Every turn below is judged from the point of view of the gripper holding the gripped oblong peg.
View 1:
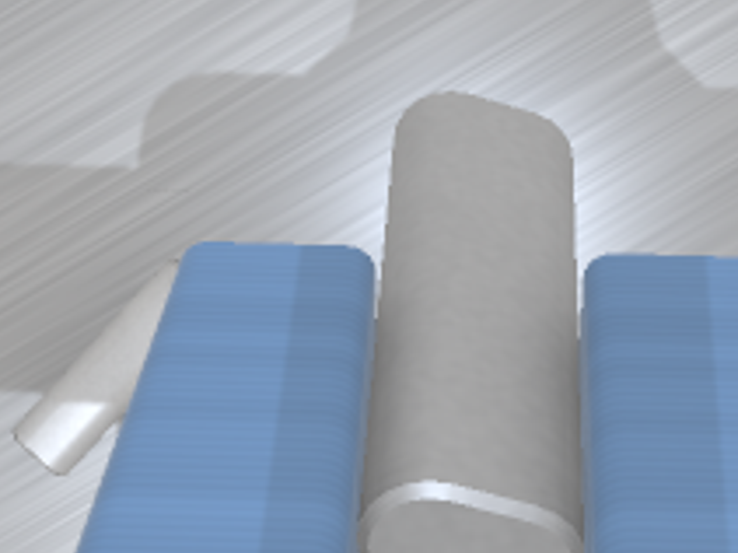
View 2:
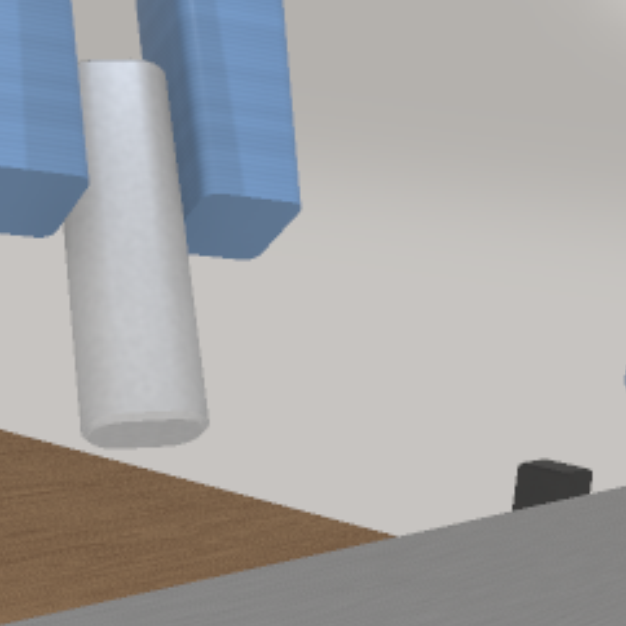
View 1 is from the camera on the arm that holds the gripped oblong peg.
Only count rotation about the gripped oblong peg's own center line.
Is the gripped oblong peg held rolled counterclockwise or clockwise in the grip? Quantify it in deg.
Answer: 16.7° clockwise
